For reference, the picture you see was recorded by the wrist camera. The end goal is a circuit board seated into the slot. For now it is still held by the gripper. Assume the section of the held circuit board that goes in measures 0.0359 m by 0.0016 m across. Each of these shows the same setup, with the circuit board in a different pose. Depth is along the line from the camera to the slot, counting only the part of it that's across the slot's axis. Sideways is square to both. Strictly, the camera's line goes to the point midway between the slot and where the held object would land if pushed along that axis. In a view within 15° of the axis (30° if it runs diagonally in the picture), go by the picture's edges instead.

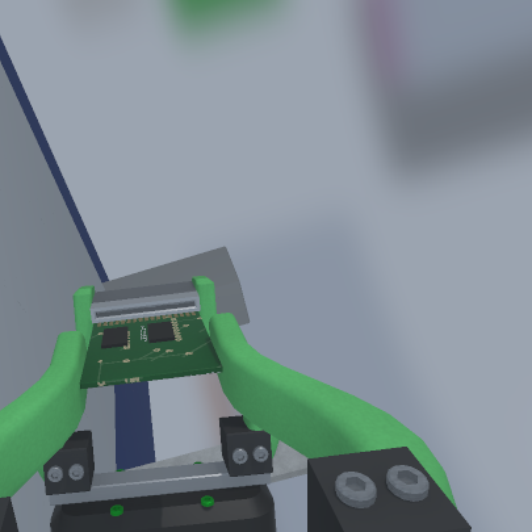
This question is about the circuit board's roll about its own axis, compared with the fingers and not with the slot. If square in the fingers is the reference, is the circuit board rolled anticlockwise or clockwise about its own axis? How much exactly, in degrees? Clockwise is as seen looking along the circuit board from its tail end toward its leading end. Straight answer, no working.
0°
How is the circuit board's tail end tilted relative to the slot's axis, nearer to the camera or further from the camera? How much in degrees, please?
0°
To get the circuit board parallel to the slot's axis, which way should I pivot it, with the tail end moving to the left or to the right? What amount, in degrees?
0°
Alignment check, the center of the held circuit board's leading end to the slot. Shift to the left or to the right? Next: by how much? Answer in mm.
0.0 mm
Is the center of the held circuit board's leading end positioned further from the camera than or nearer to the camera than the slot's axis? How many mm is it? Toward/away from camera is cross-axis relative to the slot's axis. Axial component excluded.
0.0 mm
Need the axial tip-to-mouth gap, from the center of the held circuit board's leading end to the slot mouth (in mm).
10.6 mm

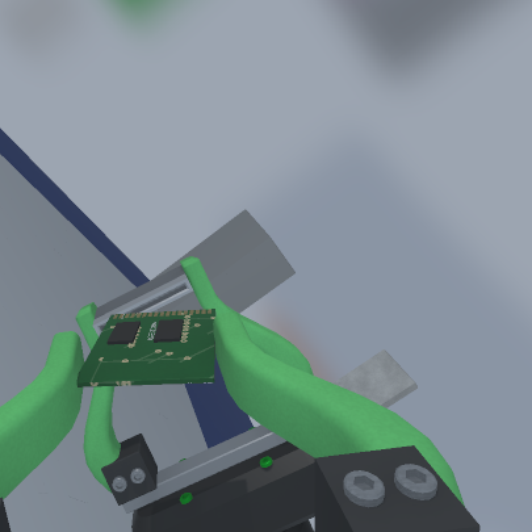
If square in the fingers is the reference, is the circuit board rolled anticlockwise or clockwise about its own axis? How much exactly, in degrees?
0°
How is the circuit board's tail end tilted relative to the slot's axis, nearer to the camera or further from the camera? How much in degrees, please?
Further, 3°
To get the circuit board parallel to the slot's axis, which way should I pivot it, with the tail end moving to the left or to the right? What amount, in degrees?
Right, 10°
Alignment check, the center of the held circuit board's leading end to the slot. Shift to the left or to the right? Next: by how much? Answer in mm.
Left, 6.8 mm
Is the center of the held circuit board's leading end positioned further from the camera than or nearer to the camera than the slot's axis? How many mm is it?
Nearer, 2.4 mm
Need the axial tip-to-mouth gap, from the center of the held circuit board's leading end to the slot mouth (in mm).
16.7 mm

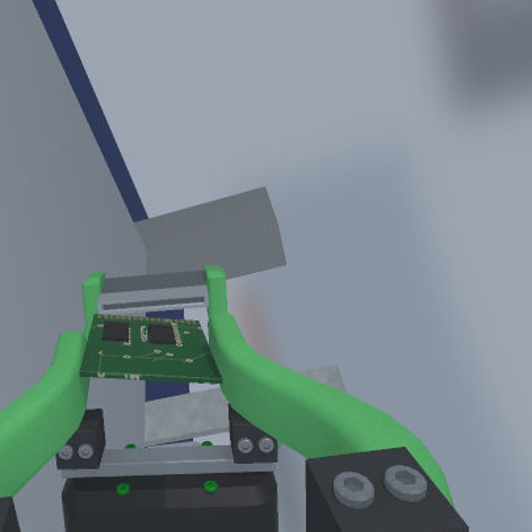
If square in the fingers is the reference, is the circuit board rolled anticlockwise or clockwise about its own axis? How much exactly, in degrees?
Clockwise, 11°
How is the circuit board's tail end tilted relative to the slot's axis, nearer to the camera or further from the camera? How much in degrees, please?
Nearer, 8°
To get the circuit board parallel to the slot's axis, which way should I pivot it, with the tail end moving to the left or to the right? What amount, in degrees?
Left, 4°
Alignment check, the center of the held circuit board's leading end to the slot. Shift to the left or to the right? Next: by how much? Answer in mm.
Right, 1.6 mm
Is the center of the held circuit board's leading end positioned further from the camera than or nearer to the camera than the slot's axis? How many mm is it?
Further, 1.9 mm
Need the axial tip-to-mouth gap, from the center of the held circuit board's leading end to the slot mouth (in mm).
8.6 mm

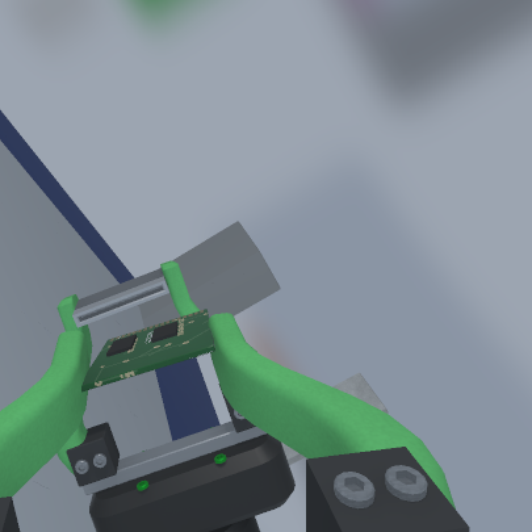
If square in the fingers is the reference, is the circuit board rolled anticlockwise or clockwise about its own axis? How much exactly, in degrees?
Anticlockwise, 12°
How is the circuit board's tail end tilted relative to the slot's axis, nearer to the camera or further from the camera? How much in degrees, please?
Nearer, 6°
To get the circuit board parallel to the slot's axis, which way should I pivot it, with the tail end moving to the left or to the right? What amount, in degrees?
Right, 6°
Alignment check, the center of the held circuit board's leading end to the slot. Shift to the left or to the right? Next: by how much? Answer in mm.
Left, 13.3 mm
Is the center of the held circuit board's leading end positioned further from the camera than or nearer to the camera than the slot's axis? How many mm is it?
Nearer, 0.6 mm
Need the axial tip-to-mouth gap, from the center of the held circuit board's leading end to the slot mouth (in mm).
29.8 mm

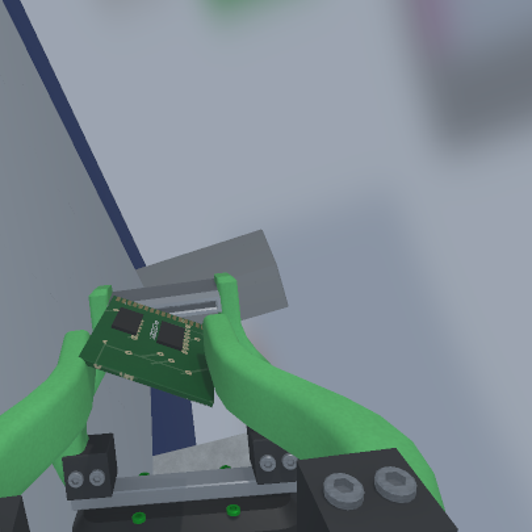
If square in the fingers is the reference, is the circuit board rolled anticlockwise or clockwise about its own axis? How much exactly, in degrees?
Clockwise, 23°
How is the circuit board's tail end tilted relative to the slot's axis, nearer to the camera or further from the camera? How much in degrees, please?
Further, 3°
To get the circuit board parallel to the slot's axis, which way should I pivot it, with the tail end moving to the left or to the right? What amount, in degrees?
Right, 5°
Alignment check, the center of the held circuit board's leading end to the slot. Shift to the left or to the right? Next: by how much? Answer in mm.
Right, 0.1 mm
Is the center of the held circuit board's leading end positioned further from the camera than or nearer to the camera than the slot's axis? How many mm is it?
Further, 0.1 mm
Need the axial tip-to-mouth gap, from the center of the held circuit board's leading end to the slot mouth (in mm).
1.7 mm

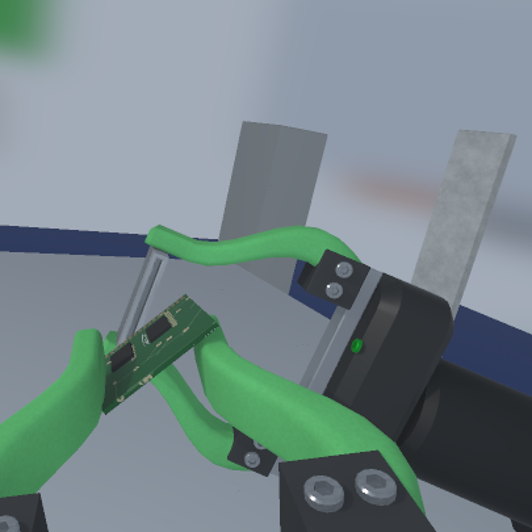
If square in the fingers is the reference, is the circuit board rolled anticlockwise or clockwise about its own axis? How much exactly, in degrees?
Anticlockwise, 31°
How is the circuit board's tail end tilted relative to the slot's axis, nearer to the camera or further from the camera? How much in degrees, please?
Nearer, 7°
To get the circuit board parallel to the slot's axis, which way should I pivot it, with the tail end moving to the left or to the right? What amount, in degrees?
Left, 4°
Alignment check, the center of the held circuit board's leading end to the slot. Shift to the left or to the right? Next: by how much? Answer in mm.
Left, 0.8 mm
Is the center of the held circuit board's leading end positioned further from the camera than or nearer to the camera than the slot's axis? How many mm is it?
Further, 5.3 mm
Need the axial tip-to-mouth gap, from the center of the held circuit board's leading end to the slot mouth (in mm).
6.7 mm

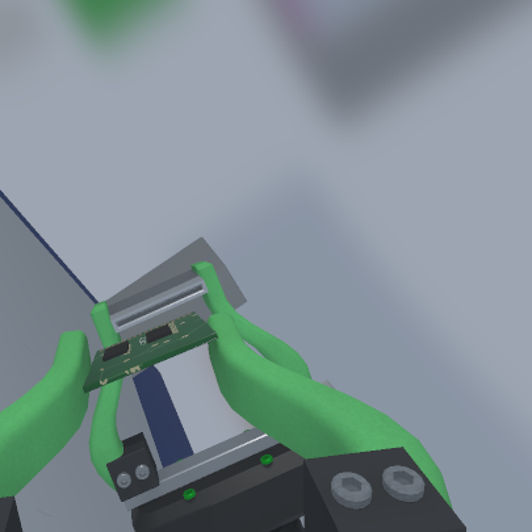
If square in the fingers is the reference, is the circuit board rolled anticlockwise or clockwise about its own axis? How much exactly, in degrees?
Anticlockwise, 15°
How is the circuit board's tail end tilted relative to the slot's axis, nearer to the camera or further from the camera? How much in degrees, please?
Nearer, 10°
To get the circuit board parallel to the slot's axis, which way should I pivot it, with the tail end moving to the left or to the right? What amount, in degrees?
Right, 1°
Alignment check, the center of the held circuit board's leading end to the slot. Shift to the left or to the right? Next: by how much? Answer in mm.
Right, 8.8 mm
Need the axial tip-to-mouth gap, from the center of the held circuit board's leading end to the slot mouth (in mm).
23.7 mm

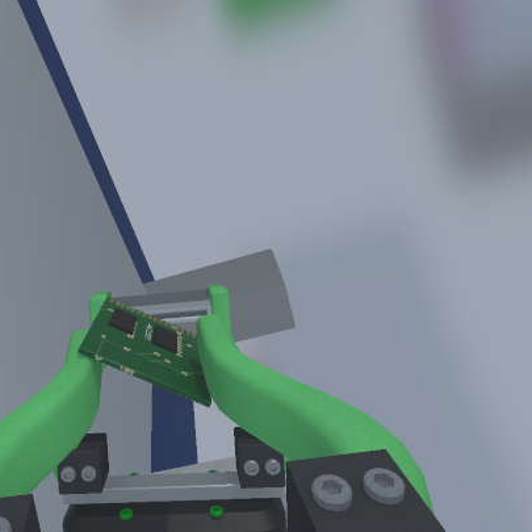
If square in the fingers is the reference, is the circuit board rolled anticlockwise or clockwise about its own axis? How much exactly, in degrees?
Clockwise, 29°
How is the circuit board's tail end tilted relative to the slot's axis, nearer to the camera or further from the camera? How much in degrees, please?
0°
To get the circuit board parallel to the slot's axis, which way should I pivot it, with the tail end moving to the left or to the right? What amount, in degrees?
0°
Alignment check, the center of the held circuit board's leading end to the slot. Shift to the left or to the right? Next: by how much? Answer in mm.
Right, 0.9 mm
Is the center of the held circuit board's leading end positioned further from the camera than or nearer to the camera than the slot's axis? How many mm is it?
Nearer, 3.1 mm
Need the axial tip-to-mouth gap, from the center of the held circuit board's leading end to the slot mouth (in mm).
11.6 mm
